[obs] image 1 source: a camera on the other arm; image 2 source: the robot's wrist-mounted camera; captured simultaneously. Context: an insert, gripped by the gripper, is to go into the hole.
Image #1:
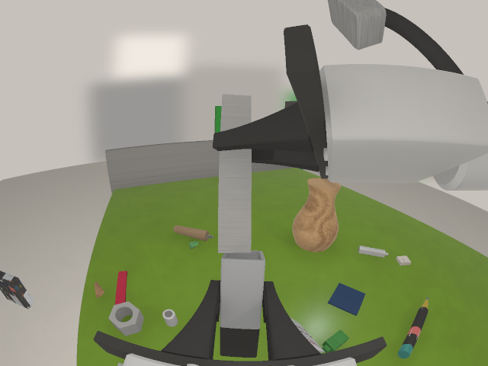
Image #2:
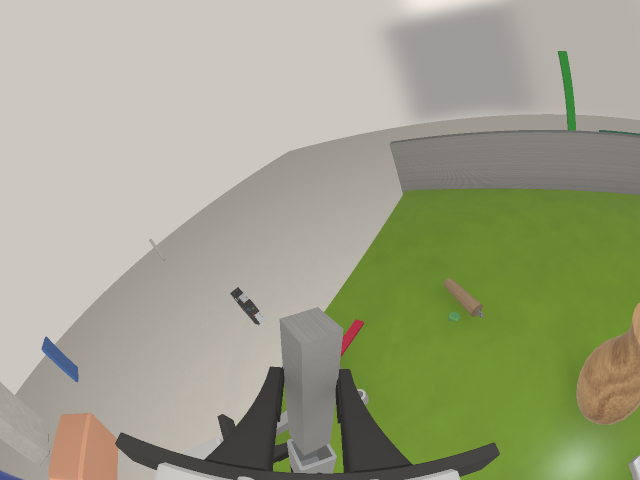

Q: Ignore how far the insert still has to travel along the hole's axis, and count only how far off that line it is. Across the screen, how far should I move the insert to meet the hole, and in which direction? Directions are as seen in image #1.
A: 5.5 mm to the right
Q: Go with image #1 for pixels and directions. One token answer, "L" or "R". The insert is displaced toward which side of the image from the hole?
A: L
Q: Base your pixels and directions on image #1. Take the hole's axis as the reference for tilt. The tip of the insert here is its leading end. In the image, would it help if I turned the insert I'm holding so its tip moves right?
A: No
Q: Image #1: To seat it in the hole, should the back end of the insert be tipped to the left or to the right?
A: right
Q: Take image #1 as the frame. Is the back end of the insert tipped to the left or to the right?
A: left
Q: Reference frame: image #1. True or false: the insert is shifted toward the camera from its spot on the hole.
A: False
